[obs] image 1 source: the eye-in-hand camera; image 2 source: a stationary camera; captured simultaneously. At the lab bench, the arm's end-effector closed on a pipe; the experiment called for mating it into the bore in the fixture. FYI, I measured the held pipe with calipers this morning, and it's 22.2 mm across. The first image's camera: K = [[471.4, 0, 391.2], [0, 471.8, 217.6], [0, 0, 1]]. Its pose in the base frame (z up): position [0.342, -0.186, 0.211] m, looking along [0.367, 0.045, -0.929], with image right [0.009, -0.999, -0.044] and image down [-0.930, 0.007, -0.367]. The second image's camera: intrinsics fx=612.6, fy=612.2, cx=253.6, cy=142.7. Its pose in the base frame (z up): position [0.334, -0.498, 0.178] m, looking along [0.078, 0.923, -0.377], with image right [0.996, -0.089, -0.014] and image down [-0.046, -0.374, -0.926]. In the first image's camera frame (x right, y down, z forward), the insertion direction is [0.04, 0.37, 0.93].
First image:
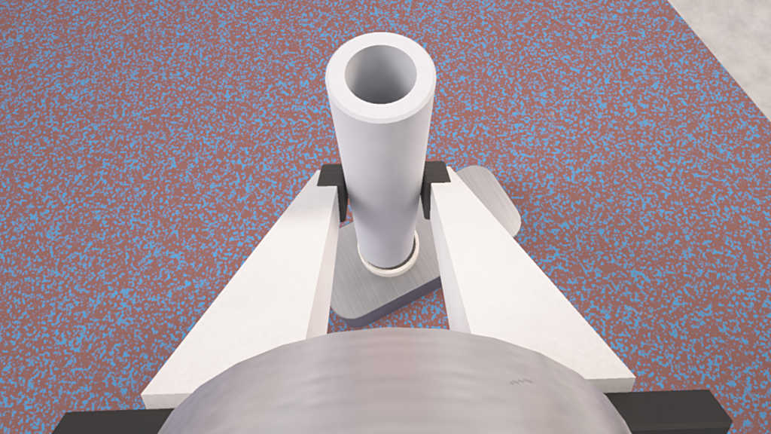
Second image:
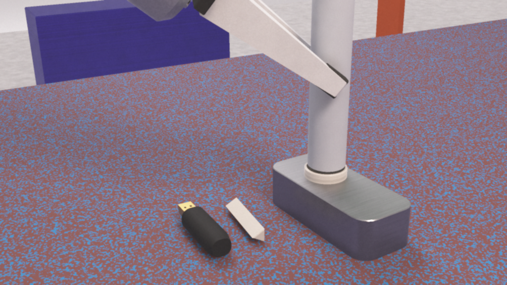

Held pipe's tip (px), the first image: (385, 241)
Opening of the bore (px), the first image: (388, 243)
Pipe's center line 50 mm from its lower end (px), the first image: (384, 188)
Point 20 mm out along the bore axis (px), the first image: (385, 225)
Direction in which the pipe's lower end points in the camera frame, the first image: [0.00, 0.37, 0.93]
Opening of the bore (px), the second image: (325, 166)
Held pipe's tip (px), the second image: (326, 163)
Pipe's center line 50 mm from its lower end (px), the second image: (329, 82)
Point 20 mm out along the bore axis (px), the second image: (326, 134)
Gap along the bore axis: 1.6 mm
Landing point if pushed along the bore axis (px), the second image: (326, 165)
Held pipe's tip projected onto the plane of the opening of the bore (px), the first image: (385, 242)
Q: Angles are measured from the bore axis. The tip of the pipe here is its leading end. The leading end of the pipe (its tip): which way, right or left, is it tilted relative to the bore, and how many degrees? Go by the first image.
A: Left, 3°
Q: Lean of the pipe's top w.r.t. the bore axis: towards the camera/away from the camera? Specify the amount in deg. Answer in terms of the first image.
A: Towards, 1°
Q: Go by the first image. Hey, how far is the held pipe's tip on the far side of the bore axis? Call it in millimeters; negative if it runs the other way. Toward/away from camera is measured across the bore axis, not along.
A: 0.6
